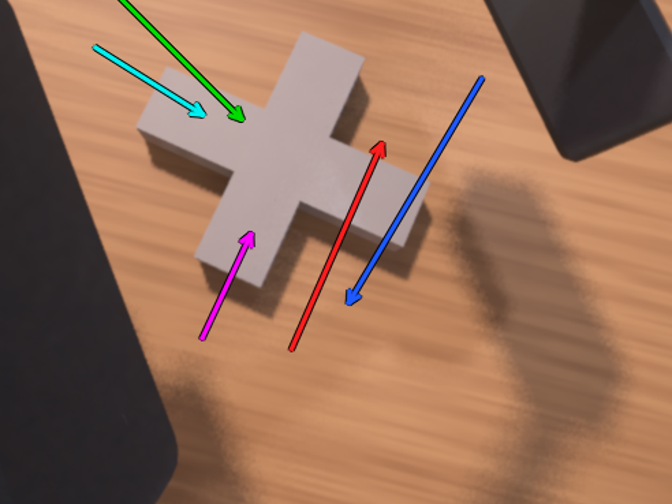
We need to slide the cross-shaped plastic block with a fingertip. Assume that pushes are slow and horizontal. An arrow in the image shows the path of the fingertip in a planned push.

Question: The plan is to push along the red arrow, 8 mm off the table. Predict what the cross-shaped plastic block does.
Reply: It slides, and turns counterclockwise by about 40° (seen from above).
